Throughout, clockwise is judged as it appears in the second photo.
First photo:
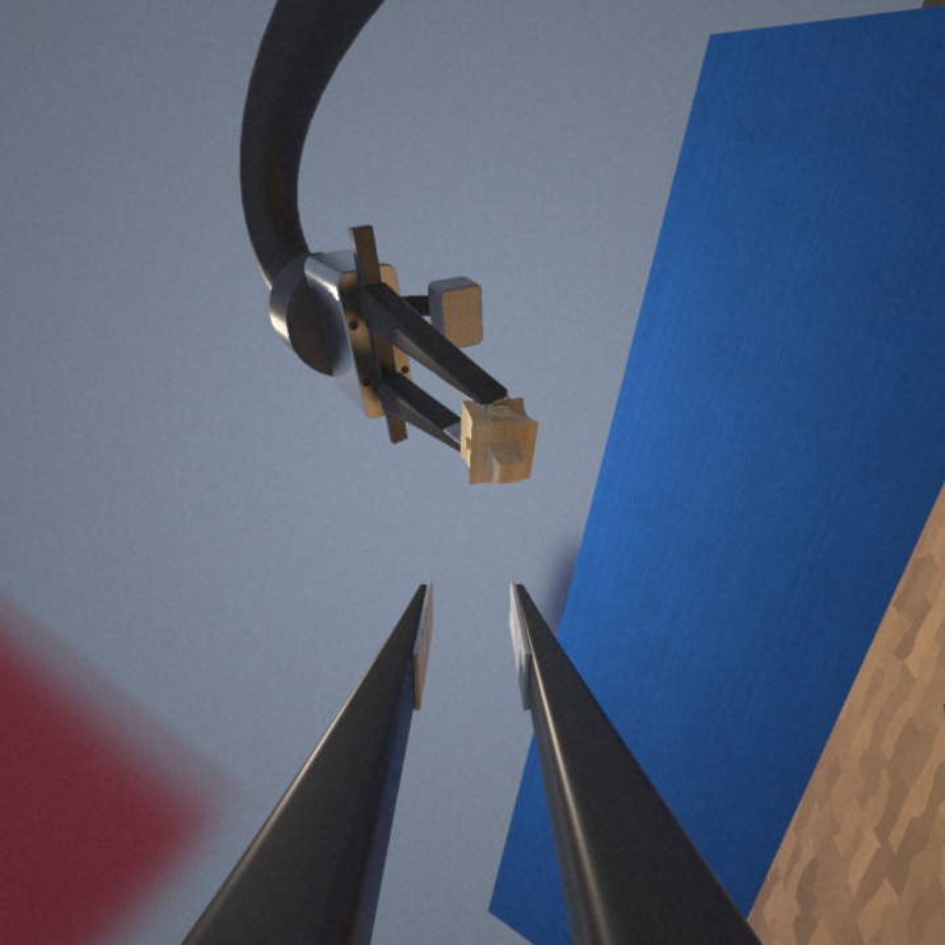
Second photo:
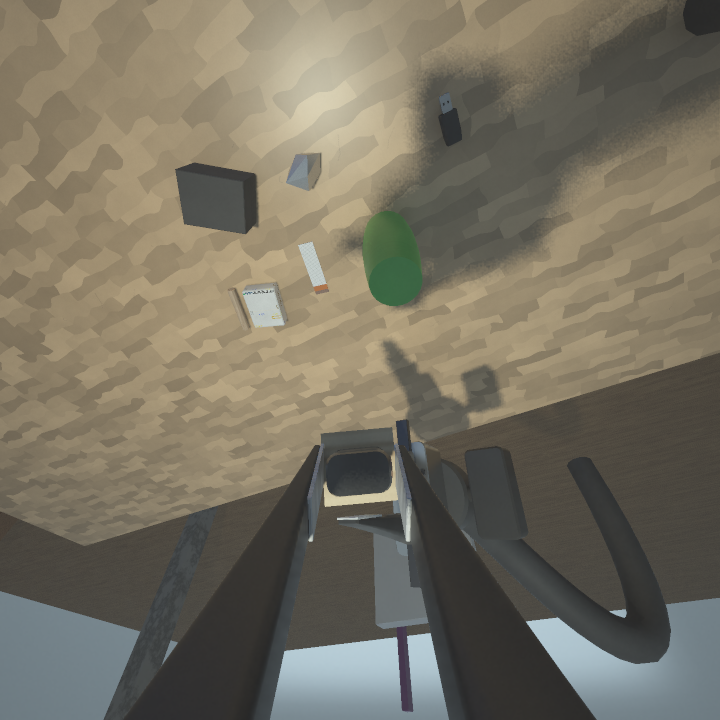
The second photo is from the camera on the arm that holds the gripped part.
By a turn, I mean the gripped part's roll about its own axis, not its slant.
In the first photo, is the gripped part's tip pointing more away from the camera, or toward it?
toward
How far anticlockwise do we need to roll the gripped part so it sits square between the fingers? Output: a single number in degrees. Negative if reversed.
-5
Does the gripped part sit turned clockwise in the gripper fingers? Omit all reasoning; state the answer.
no
